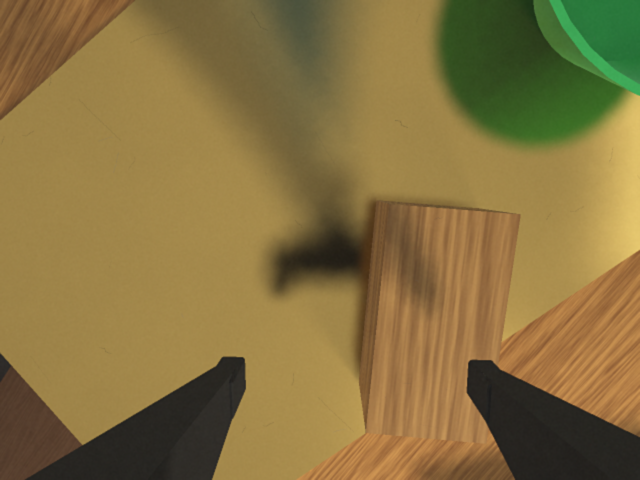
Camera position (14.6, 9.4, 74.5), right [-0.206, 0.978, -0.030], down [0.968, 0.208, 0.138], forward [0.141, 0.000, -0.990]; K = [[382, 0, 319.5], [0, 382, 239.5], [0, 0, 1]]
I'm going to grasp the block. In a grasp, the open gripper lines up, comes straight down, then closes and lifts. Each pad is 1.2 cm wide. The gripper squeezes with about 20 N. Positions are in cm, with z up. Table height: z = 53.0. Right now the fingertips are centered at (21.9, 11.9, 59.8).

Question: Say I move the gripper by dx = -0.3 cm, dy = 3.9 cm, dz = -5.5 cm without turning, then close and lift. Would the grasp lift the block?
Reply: Yes
